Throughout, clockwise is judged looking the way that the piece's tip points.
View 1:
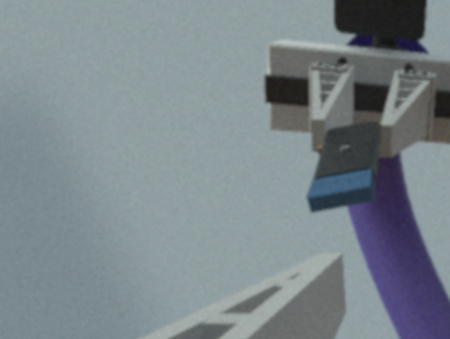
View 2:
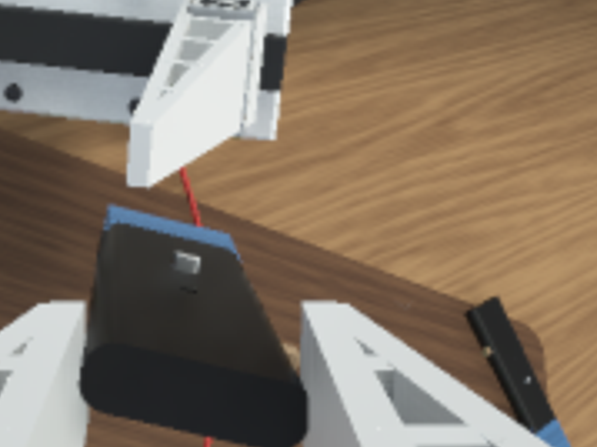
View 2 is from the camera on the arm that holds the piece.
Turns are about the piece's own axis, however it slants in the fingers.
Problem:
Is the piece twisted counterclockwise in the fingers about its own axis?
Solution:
no

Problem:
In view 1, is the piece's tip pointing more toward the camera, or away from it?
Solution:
toward

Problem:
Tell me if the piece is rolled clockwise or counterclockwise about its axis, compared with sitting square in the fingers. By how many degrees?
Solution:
15 degrees clockwise
